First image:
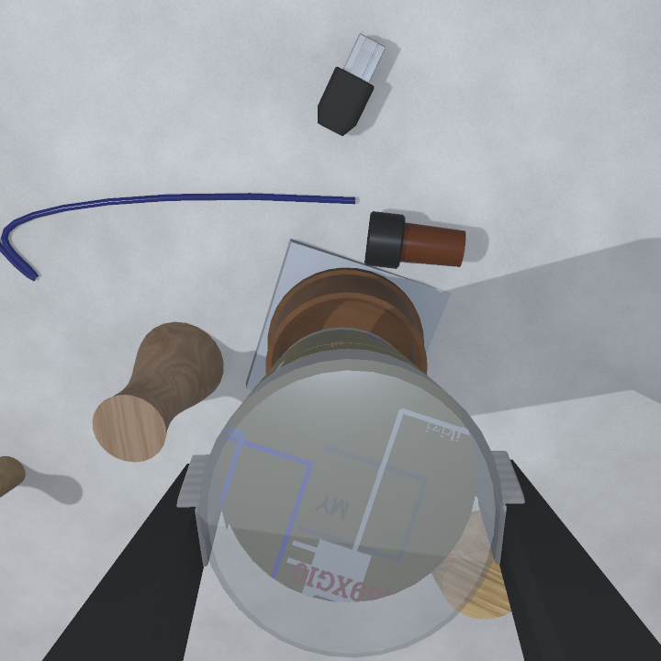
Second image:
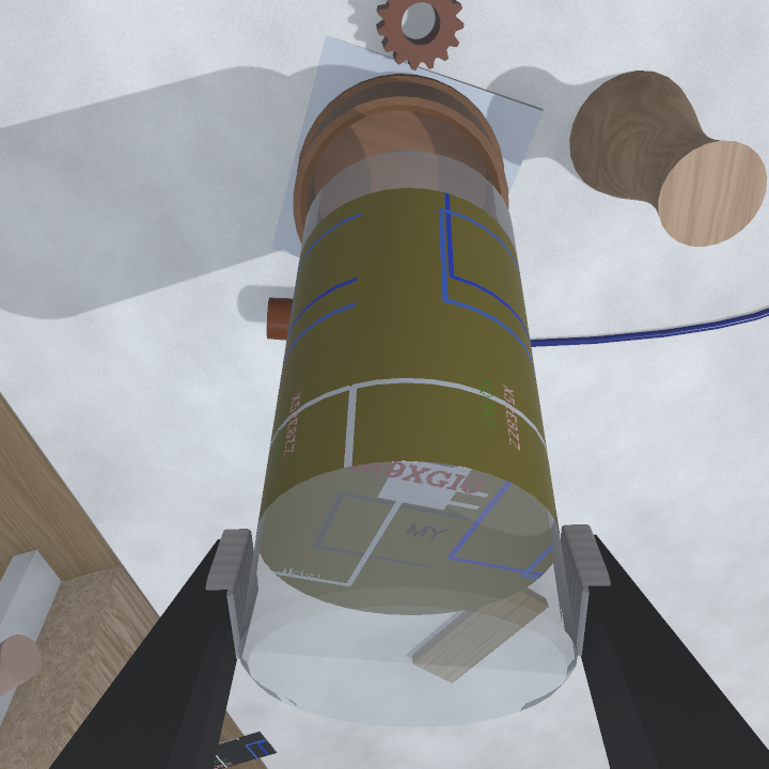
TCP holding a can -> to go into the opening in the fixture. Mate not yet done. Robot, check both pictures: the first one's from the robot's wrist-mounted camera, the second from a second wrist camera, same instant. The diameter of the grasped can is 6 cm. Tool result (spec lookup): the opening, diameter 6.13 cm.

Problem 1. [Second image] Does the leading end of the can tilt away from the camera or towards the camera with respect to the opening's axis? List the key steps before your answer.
Leading end at (407, 240)
50 mm back along its center line: (407, 366)
If it were straight, that would be at (410, 314)
The difference has a component of 56.7 px away from the camera
At about 3.74 px/mm, that's 56.7 / 3.74 = 15.2 mm
Its back end leans asin(15.2 / 50) = 18° that way, so its leading end points towards the camera
Answer: Towards
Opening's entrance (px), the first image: (346, 369)
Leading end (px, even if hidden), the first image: (341, 403)
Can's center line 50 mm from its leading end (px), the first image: (344, 431)
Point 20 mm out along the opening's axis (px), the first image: (346, 390)
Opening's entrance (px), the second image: (400, 210)
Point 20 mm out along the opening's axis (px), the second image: (400, 230)
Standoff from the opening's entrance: 30.7 mm
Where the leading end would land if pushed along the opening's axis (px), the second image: (406, 208)
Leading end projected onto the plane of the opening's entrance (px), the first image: (341, 371)
